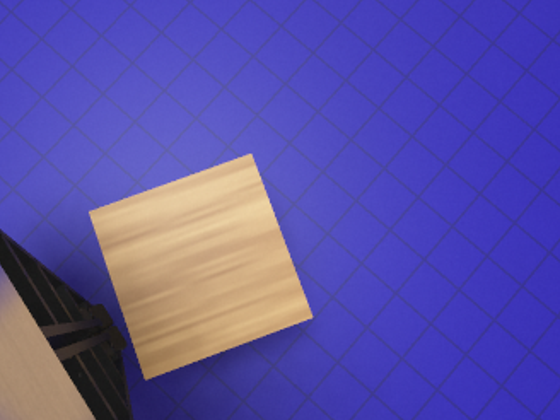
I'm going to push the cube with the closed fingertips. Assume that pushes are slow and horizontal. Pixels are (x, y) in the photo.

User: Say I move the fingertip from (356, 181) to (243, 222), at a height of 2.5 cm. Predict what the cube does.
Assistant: It slides, and turns counterclockwise by about 15° (seen from above).
